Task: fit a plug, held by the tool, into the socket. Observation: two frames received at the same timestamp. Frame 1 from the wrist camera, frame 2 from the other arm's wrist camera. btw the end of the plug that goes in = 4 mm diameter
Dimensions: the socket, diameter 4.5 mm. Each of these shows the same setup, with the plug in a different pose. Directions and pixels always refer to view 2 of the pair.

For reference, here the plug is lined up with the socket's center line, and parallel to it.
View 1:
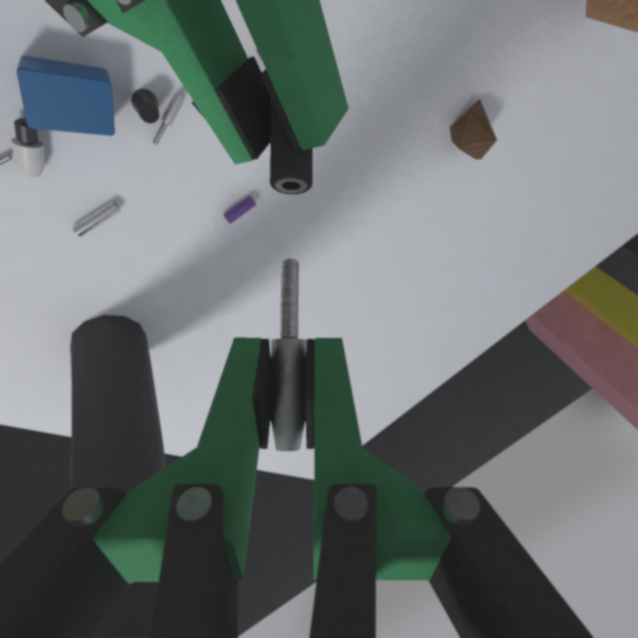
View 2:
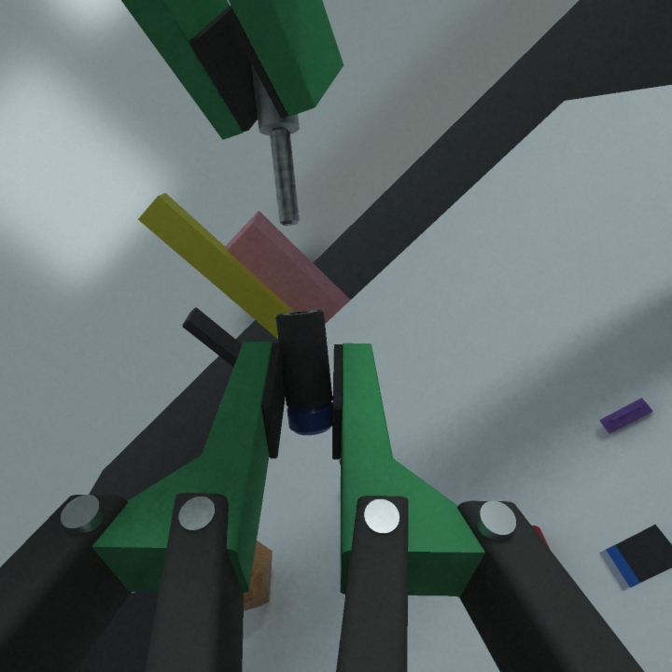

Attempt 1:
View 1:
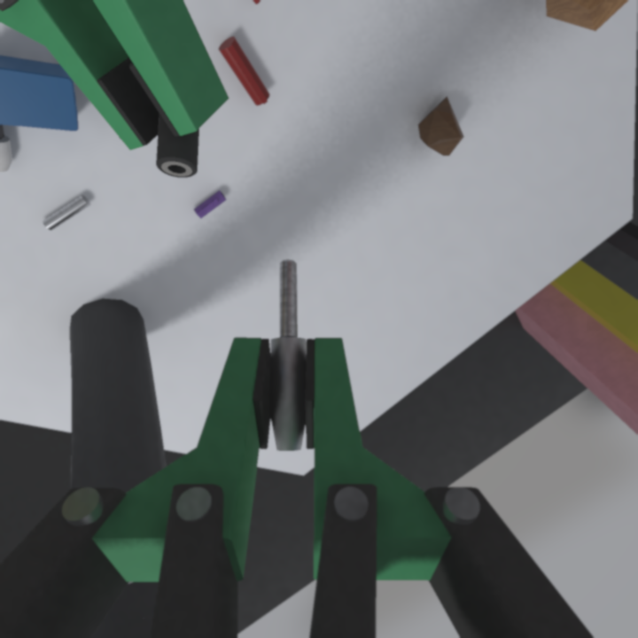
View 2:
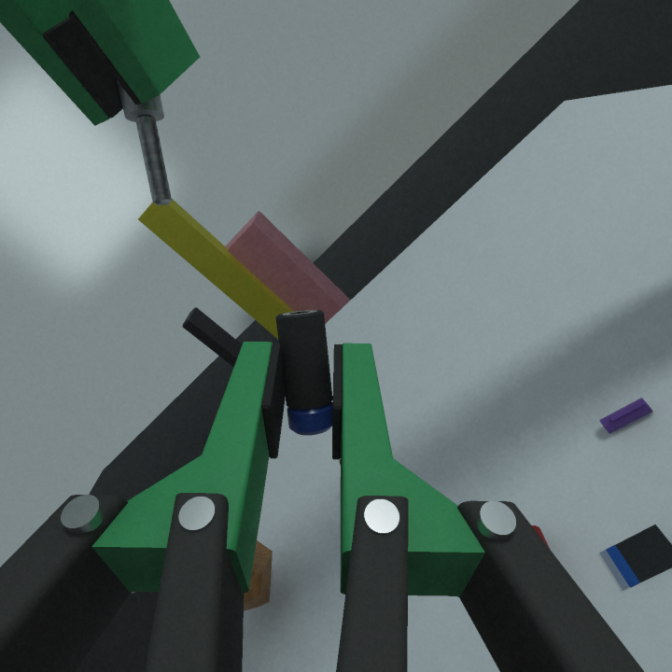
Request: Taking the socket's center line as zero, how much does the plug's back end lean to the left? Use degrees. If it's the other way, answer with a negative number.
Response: 2.8
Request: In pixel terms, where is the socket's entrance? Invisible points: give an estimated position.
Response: [299, 312]
